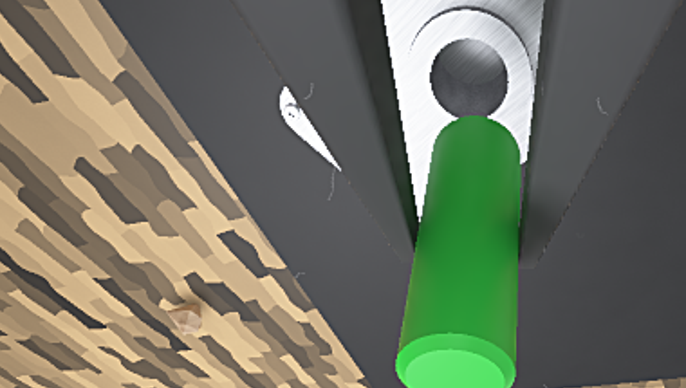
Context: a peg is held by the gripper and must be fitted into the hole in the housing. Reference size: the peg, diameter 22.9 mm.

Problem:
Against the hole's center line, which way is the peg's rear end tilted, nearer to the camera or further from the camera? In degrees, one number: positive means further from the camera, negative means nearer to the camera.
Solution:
0
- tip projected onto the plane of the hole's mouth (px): (483, 81)

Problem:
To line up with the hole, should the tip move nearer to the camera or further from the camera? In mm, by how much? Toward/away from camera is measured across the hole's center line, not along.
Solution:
further, 1 mm

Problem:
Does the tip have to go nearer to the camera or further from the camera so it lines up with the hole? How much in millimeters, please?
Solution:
further, 1 mm
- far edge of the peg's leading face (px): (473, 186)
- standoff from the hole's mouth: 36 mm
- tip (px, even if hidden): (476, 155)
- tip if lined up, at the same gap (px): (460, 155)
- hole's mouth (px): (469, 81)
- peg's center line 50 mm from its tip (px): (463, 296)

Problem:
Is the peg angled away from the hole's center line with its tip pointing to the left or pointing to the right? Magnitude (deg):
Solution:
0 degrees
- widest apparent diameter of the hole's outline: 83 px
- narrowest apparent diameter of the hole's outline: 78 px
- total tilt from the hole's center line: 0 degrees
